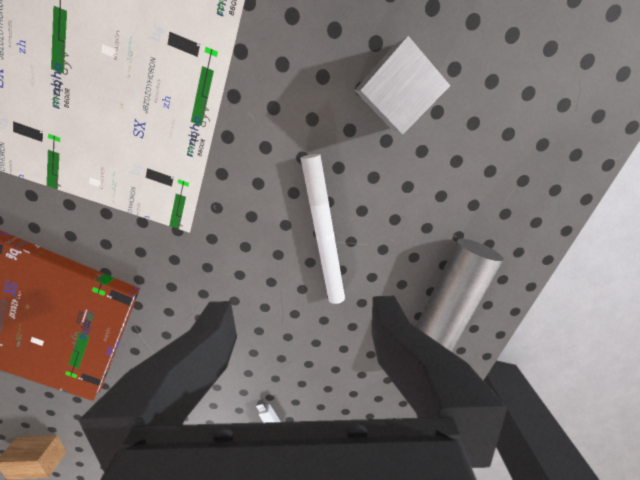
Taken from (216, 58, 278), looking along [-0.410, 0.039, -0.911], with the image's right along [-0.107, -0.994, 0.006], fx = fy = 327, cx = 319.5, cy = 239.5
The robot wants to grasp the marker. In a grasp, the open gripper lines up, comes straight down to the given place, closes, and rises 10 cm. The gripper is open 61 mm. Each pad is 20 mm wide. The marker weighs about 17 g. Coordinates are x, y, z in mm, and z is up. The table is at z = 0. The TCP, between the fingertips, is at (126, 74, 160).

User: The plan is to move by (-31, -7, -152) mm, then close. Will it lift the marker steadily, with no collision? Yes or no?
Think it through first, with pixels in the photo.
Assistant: Open fingertips: (288, 240) and (355, 238)
Their height above the table: 8 mm
Way in: clear.
The fingers overlap it by 8 mm from their tips.
Width at the pads: 17 mm
Once gripped, the pads press on it head-on.
Weight: about 17 g
Center of mass: (324, 234), 5 mm horizontally from the middle of where it's gripped
The pads can hold that.
Answer: Yes

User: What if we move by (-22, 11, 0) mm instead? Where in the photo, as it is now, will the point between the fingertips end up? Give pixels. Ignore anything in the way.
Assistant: (286, 357)

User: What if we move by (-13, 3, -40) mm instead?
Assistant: (304, 293)

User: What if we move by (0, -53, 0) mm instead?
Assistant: (424, 306)

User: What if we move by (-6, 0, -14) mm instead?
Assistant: (305, 309)

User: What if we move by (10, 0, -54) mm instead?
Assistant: (304, 245)

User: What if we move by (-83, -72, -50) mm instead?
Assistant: (427, 361)

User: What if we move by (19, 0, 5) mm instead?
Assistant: (296, 287)

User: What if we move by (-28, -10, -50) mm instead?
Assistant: (328, 301)
